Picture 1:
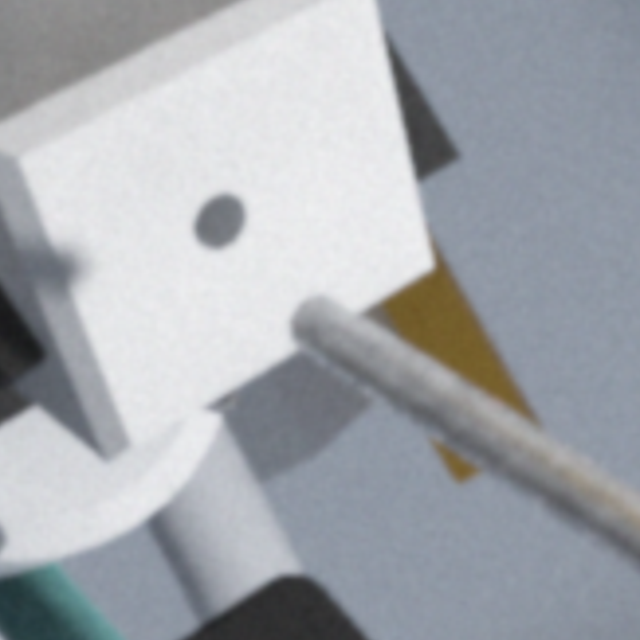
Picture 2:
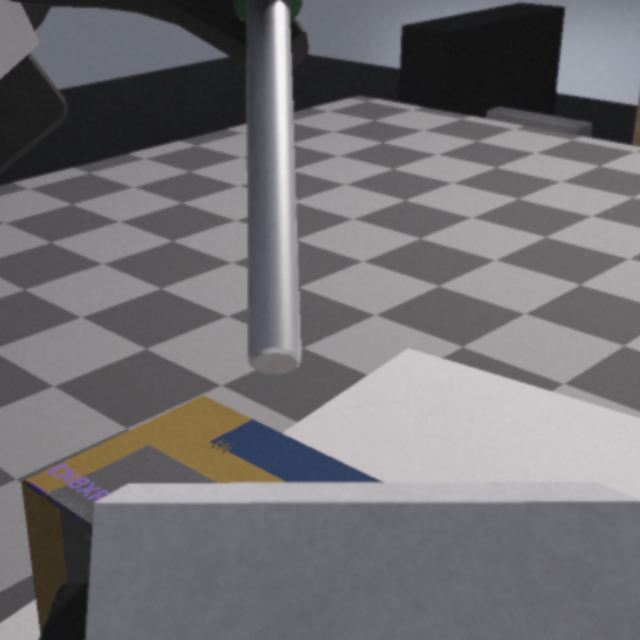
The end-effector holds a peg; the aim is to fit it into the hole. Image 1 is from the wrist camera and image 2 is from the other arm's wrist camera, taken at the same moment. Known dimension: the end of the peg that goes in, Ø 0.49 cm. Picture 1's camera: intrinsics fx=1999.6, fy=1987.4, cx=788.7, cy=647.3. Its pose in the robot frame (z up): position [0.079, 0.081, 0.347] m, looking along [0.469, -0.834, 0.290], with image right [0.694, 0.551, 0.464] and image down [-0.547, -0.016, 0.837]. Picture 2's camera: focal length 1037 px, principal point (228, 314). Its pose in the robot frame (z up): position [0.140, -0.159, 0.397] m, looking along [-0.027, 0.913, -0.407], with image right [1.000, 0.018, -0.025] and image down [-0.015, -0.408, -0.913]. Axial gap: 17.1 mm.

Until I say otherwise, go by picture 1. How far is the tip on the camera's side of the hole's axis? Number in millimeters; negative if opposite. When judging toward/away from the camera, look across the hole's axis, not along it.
2.0
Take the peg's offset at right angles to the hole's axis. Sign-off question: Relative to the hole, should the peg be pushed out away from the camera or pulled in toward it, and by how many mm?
Out away from the camera, 2.0 mm
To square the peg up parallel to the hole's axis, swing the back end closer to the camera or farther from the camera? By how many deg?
2 degrees farther
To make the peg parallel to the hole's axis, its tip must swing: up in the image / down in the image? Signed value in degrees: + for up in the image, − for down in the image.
1
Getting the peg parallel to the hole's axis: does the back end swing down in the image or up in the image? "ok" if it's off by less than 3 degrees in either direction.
ok
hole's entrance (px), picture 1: (220, 222)
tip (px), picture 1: (311, 320)
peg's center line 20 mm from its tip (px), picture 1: (471, 424)
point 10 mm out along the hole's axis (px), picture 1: (290, 269)
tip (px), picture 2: (274, 363)
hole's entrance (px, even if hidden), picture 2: (316, 545)
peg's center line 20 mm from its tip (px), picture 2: (271, 189)
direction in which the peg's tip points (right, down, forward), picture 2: [-0.01, 0.86, -0.50]
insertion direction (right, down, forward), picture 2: [0.00, 0.88, -0.47]
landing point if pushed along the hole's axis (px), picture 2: (278, 546)
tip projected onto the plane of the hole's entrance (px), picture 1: (188, 235)
